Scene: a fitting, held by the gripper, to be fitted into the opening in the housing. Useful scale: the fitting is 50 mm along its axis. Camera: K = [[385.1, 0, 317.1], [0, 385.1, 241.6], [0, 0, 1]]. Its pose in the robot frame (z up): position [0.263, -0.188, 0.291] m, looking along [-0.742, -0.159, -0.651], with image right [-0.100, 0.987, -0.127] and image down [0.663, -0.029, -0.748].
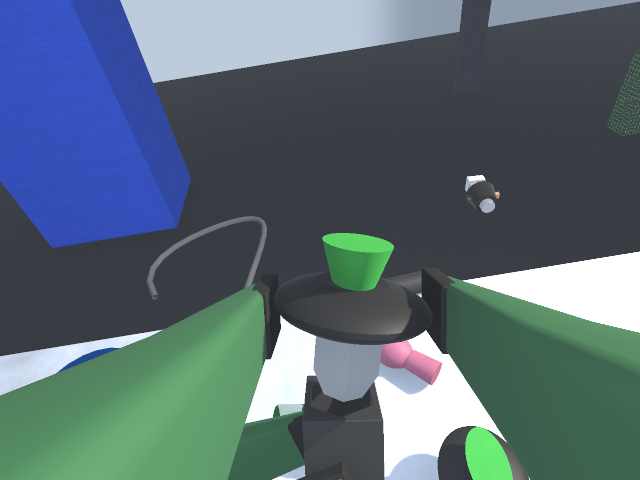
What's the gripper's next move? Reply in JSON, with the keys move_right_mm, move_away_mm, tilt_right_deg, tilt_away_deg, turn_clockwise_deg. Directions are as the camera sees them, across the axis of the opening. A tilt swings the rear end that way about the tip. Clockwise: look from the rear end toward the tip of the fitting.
{"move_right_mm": -0.6, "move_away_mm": 7.2, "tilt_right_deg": -7, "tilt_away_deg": -2, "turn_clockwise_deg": 0}
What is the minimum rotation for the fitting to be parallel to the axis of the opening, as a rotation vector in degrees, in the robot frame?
[6, 2, 4]
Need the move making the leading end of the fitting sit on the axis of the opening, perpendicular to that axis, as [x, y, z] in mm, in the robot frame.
[-6.0, -1.4, -3.7]
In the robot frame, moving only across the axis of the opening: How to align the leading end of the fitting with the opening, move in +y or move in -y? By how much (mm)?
-y, 1 mm
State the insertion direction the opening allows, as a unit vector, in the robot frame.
[0.52, -0.01, -0.85]
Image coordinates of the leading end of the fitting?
(342, 389)
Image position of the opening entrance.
(341, 395)
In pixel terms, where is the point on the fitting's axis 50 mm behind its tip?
(357, 242)
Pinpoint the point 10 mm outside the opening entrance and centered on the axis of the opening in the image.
(340, 369)
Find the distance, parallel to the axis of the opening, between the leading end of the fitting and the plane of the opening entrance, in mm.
6 mm
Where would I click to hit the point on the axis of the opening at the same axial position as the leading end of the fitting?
(340, 378)
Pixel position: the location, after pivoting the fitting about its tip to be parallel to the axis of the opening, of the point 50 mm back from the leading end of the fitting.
(337, 243)
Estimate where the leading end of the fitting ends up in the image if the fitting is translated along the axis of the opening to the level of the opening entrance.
(343, 407)
